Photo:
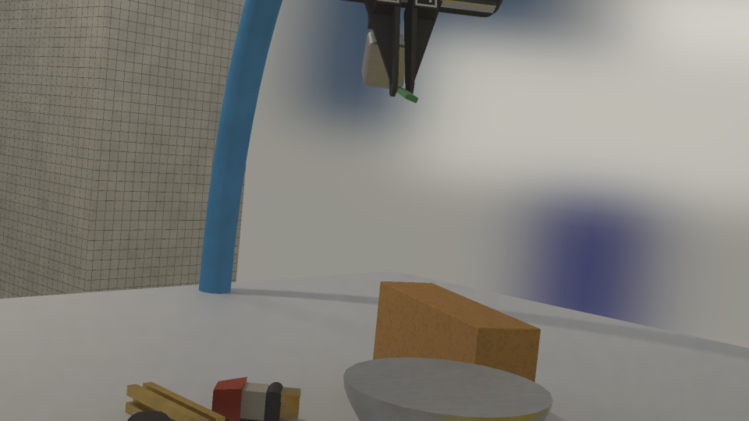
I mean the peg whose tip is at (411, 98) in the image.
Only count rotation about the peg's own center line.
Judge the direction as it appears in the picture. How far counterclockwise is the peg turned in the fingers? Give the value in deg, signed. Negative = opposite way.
-17
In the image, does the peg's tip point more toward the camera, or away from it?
Toward
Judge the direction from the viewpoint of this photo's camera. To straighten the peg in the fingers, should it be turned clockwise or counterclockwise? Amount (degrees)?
17 degrees counterclockwise
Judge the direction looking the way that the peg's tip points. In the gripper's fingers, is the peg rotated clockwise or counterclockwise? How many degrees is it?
17 degrees counterclockwise
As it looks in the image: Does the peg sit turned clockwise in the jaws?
Yes
